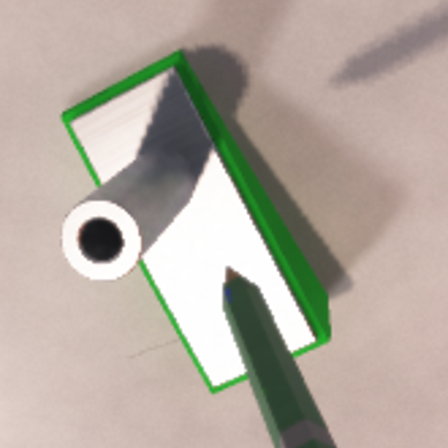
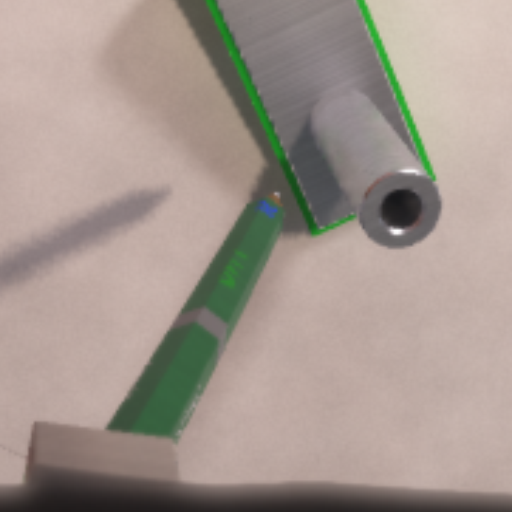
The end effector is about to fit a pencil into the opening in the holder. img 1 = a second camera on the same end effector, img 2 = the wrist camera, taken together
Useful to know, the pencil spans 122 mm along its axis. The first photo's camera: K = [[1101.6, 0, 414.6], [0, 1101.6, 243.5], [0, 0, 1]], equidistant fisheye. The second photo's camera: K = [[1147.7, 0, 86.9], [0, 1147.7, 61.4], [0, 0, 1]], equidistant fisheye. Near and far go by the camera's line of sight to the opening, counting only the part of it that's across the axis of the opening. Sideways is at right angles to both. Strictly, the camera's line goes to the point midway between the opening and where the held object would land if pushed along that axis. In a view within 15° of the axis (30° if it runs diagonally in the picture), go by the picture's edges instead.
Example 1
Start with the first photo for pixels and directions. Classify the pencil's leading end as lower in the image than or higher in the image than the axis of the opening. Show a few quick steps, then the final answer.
Leading end at (227, 266), opening at (100, 240)
Gap along the axis ≈ 1.8 mm
Pushed straight in, it lands at (229, 263)
Its miss has a component of 23.0 px toward the bottom of the picture
Scale that way ≈ 5.37 px/mm
Offset = 23.0 / 5.37 = 4.3 mm
=> Lower
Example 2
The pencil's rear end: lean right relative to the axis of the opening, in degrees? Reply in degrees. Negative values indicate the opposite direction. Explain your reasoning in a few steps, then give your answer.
Leading end at (227, 266)
50 mm back along its center line: (282, 395)
If it were straight, that would be at (168, 371)
The difference has a component of 109.4 px right
At about 7.25 px/mm, that's 109.4 / 7.25 = 15.1 mm
Its rear end leans asin(15.1 / 50) = 18° that way, so its leading end points left
=> 18
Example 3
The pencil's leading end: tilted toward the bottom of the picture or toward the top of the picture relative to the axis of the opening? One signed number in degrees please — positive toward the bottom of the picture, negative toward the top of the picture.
-5
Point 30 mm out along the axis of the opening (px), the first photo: (49, 290)
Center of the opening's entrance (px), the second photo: (402, 210)
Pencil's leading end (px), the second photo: (276, 194)
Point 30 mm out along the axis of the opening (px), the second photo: (449, 282)
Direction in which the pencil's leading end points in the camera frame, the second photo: [0.30, -0.16, 0.94]
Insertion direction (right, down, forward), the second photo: [0.00, -0.26, 0.97]
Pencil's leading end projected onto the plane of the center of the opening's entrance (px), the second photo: (275, 190)
